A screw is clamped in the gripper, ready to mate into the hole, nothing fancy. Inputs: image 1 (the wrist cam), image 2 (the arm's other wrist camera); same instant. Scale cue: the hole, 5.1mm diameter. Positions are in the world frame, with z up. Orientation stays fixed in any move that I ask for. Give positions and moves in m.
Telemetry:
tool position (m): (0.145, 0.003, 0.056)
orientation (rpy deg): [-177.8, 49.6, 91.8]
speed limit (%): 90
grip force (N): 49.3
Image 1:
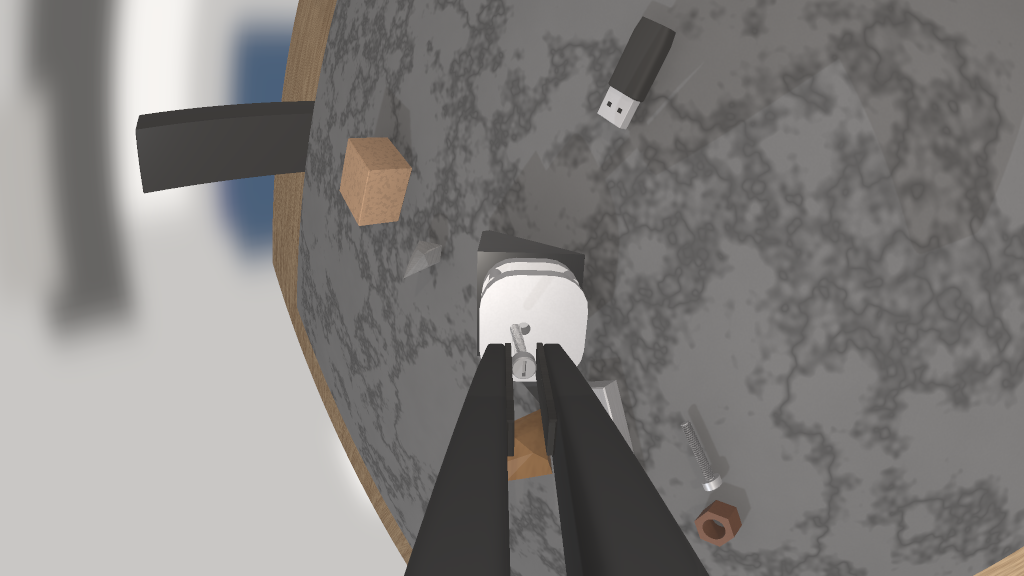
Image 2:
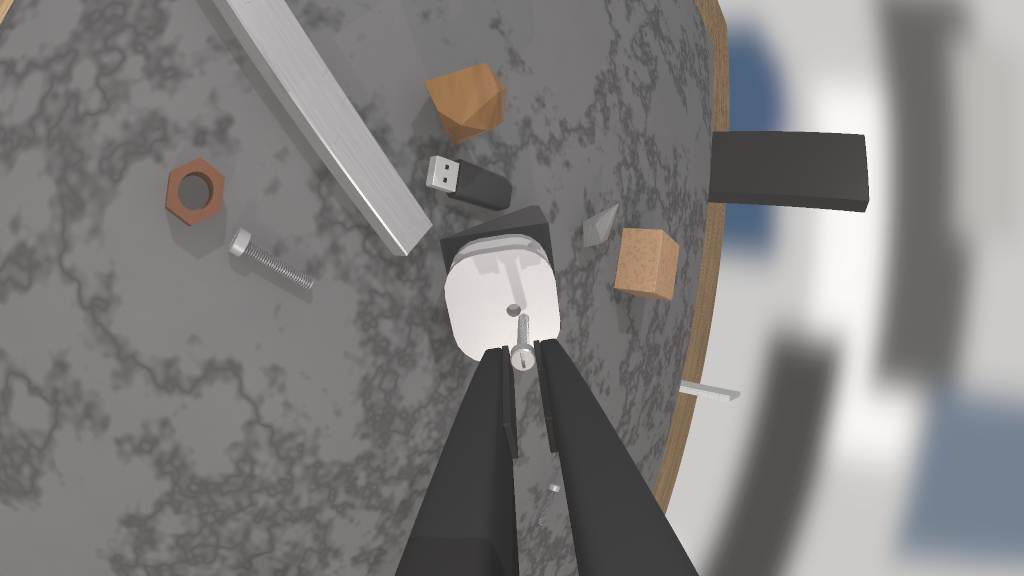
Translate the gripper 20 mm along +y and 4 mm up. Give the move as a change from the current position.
(0.000, 0.020, 0.004)
